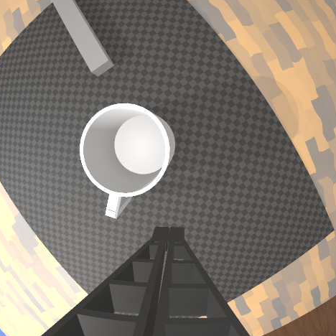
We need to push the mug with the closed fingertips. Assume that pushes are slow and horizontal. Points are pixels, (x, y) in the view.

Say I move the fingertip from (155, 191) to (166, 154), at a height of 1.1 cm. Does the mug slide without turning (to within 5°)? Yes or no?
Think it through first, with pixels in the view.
In the view, it goes mostly up.
The center of mass is at (134, 152). Projected to the push's height, it's at (140, 150).
The push's line passes right of the center of mass.
Pushing up, right of the center of mass, turns it counterclockwise.
Answer: No
